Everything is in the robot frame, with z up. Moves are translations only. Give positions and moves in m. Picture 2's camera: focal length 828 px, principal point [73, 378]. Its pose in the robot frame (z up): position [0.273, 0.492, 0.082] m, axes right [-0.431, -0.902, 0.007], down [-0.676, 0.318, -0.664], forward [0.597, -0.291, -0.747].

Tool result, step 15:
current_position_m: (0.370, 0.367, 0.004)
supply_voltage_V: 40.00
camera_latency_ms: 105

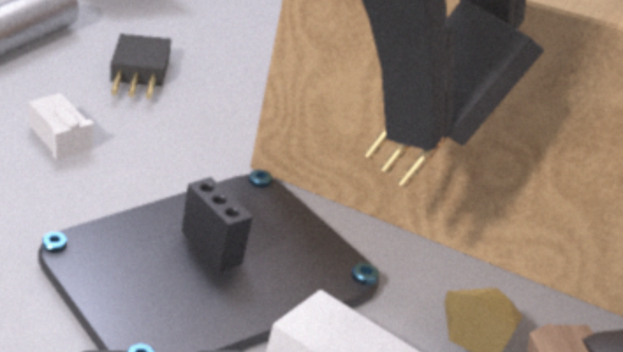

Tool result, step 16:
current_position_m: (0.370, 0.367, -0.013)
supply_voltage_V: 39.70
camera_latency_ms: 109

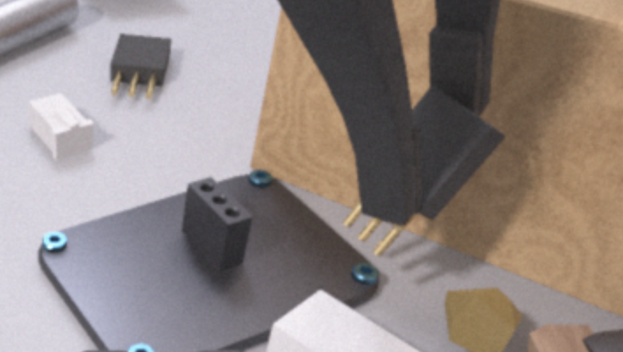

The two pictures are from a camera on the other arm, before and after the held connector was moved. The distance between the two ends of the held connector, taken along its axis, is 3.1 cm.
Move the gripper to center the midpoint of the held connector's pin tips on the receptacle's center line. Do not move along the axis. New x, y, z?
(0.397, 0.384, -0.013)
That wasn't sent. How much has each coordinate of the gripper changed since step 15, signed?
(0.000, 0.000, -0.017)
